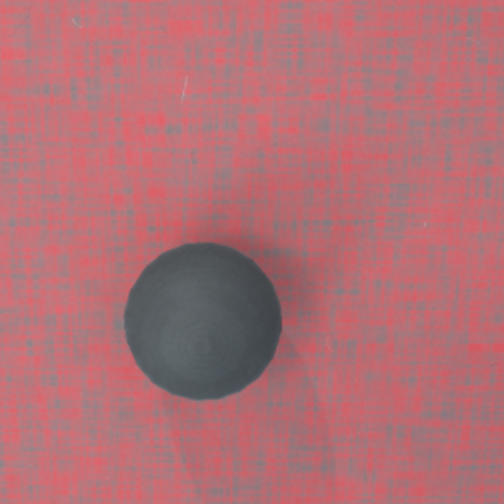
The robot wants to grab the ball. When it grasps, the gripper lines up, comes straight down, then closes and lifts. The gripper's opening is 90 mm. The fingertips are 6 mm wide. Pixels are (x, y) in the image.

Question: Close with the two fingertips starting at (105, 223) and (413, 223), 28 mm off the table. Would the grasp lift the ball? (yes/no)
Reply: no
